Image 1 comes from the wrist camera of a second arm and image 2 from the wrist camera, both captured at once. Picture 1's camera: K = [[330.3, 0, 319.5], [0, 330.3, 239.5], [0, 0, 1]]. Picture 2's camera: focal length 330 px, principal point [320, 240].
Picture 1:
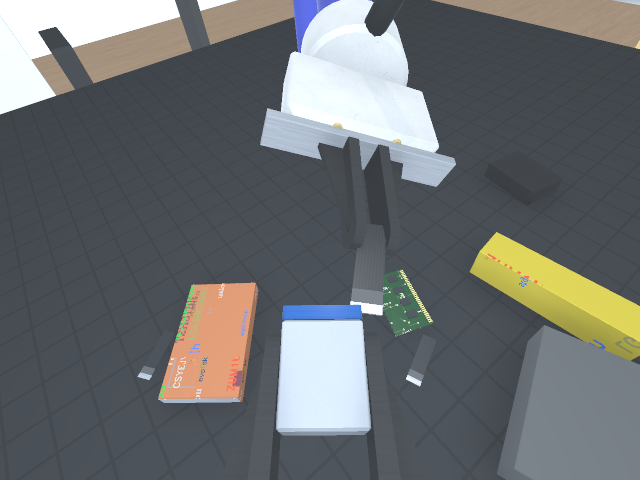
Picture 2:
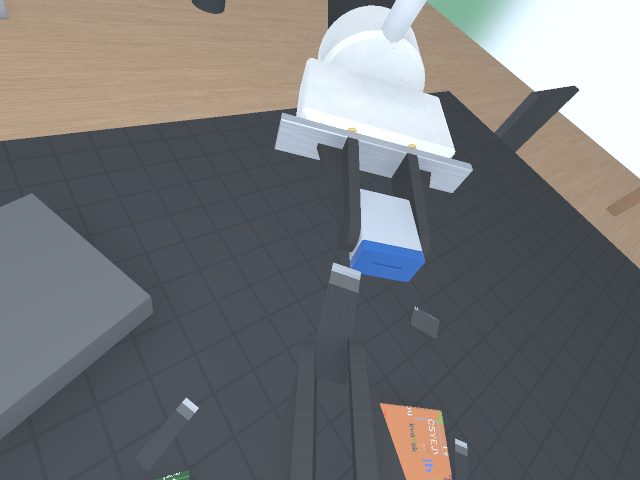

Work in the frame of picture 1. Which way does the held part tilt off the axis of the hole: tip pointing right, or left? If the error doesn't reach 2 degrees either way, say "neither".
left
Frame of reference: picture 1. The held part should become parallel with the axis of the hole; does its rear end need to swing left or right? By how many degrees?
left, 9 degrees
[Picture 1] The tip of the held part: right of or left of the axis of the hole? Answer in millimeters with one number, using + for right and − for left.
16.1
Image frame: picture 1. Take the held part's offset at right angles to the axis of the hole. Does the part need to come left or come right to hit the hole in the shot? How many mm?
Left, 16.1 mm
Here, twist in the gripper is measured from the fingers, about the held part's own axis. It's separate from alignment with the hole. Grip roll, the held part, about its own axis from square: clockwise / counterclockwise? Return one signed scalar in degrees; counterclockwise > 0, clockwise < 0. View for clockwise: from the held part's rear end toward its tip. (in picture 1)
-19
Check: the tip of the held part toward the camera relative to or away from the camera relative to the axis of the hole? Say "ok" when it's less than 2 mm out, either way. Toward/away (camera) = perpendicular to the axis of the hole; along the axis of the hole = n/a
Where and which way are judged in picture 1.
away
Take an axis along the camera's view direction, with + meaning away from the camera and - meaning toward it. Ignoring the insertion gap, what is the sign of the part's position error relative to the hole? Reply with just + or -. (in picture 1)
+
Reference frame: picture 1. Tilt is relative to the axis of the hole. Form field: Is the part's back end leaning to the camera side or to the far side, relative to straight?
The back end leans 5° to the far side.
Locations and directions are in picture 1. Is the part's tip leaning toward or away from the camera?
It's leaning toward the camera.
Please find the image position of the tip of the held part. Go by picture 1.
[365, 313]
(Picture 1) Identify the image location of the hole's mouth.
[322, 313]
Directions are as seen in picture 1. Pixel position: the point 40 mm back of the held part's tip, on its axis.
[372, 233]
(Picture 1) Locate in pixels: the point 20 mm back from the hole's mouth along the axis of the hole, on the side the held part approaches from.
[321, 266]
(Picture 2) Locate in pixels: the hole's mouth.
[387, 266]
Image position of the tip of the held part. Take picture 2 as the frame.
[347, 267]
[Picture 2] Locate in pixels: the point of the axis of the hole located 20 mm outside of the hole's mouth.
[393, 309]
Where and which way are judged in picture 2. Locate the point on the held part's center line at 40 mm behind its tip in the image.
[330, 364]
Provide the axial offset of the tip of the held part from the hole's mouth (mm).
1.5 mm
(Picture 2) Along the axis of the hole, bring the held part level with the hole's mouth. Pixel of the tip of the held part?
[346, 264]
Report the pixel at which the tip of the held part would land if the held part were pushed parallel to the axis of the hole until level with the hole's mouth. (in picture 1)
[366, 317]
